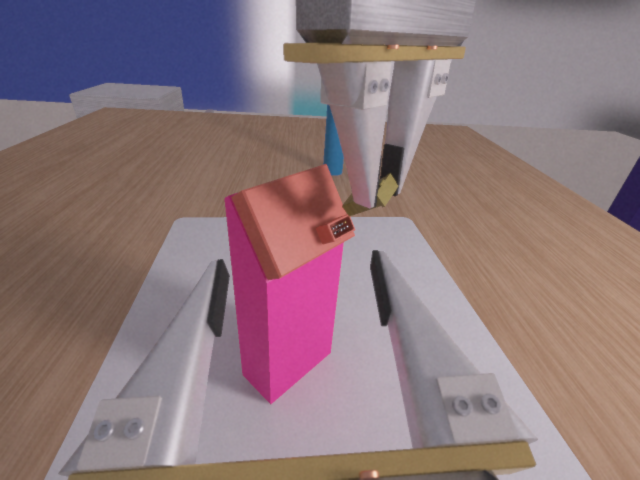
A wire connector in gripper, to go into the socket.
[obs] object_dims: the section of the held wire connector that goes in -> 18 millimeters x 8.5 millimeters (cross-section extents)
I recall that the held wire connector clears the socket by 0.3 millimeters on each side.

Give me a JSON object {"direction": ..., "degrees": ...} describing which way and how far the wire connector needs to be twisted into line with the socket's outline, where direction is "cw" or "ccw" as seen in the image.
{"direction": "cw", "degrees": 21}
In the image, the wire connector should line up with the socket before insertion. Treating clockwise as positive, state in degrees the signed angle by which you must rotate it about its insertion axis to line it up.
+21°
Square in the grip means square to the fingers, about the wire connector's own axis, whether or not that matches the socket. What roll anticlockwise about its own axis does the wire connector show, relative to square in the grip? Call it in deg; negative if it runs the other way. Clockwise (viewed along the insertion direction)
21
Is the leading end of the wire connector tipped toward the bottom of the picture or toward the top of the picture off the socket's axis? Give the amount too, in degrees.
0°
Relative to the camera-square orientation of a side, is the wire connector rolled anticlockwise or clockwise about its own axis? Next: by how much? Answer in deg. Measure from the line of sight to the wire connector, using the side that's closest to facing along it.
24° anticlockwise
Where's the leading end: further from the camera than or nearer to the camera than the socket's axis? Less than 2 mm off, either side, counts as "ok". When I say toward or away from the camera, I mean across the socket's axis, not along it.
Further
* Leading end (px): [351, 202]
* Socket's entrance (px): [342, 227]
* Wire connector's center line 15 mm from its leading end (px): [369, 196]
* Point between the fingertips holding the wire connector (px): [377, 198]
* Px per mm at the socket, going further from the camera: 1.2
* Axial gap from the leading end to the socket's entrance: 6.0 mm
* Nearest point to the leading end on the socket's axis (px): [348, 225]
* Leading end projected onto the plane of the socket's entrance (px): [345, 205]
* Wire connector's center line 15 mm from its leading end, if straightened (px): [369, 196]
